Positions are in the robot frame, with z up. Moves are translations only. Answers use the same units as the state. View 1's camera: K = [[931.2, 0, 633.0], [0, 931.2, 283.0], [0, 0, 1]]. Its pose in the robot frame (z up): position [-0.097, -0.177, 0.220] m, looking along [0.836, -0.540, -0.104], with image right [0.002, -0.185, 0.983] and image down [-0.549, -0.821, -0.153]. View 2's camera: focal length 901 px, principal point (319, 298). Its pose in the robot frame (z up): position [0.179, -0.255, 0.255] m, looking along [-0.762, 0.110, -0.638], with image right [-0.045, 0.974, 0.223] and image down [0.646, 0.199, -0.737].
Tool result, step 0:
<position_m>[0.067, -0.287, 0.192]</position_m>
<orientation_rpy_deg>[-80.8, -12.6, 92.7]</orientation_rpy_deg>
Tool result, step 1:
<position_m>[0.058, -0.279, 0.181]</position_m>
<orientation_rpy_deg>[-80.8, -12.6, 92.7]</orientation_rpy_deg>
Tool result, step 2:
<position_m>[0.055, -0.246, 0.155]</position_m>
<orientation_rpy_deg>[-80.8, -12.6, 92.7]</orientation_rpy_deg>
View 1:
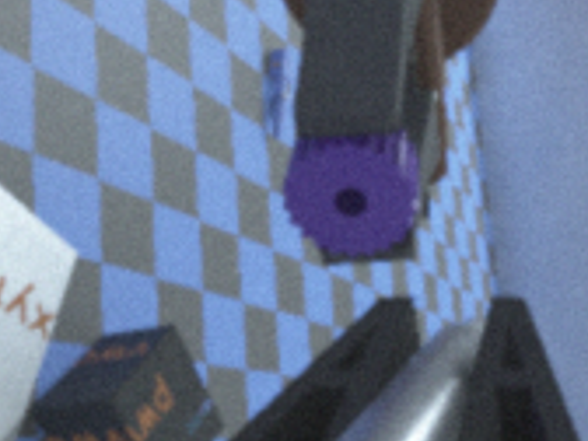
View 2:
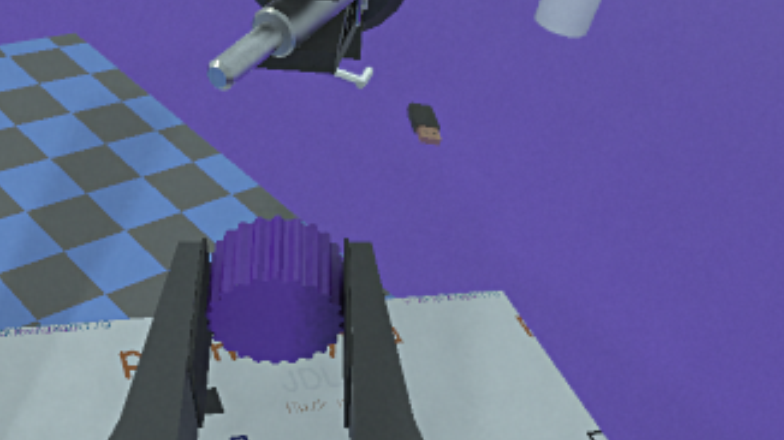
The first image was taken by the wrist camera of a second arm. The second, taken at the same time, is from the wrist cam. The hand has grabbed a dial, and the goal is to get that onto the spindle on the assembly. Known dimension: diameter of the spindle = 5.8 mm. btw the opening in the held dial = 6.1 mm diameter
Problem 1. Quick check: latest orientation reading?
[-80.8, -12.6, 92.7]
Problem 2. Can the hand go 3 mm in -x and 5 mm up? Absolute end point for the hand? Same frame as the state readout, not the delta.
[0.052, -0.246, 0.160]
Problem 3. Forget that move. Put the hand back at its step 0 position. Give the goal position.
[0.067, -0.287, 0.192]
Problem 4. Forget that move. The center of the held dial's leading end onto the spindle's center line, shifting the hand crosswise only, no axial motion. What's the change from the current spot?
[-0.008, -0.024, 0.020]
